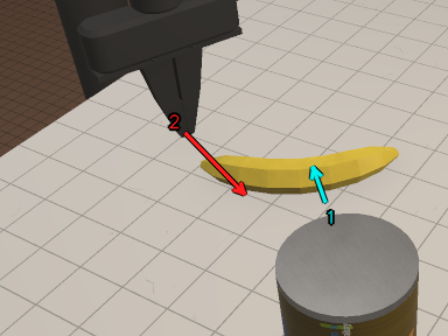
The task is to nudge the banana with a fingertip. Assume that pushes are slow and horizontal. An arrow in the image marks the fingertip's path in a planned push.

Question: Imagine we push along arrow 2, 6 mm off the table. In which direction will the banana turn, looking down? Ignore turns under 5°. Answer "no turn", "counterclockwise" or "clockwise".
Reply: counterclockwise
